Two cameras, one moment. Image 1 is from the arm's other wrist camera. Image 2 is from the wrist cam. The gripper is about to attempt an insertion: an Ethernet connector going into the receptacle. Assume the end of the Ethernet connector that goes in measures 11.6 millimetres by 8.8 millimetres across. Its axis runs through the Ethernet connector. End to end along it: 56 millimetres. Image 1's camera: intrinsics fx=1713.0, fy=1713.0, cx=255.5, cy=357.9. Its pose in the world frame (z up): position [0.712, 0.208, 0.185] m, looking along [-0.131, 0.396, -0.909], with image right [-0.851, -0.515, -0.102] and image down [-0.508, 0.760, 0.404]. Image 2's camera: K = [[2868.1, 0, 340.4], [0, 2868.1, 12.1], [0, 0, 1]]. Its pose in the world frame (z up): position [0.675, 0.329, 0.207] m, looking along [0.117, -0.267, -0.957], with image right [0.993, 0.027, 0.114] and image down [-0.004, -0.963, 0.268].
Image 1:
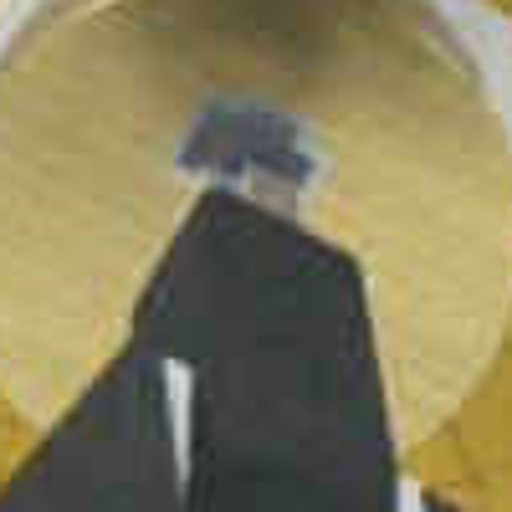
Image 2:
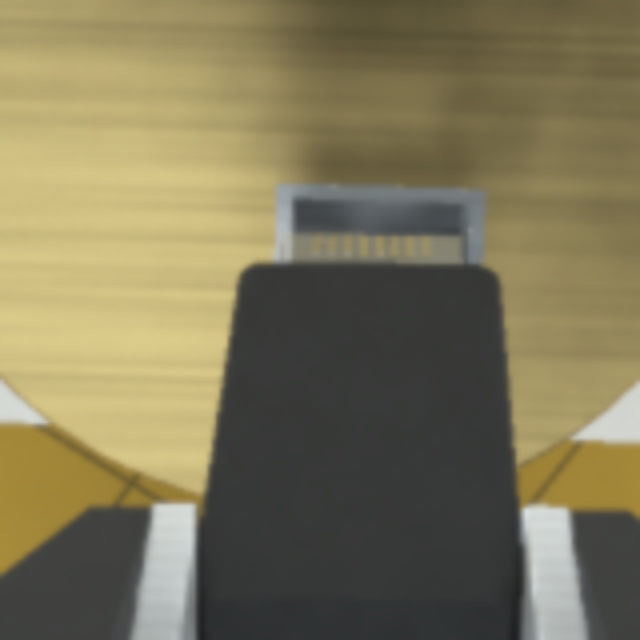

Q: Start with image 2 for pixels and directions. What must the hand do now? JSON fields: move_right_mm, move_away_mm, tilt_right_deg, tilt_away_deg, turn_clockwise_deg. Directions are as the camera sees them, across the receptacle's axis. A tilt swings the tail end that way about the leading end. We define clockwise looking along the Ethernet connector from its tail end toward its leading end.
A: {"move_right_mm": 0.5, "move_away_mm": 1.8, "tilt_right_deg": 0, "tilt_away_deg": -1, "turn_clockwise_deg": 1}

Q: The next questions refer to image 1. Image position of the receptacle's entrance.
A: (247, 161)

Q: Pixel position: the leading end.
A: (243, 220)

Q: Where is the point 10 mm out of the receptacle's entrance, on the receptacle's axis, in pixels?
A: (247, 200)

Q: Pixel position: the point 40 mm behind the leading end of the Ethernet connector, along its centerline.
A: (251, 431)

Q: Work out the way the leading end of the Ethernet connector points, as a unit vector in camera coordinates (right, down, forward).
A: [-0.02, -0.46, 0.89]

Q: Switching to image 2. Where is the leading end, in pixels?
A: (371, 281)

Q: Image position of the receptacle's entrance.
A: (379, 250)

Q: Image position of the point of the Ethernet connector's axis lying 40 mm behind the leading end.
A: (361, 567)

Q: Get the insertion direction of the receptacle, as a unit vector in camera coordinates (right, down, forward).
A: [0.01, -0.27, 0.96]

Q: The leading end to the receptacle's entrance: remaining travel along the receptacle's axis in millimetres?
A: 10.6 mm

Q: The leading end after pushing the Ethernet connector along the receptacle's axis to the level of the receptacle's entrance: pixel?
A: (372, 226)

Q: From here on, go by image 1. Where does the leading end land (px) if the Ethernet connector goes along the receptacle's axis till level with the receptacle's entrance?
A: (243, 178)
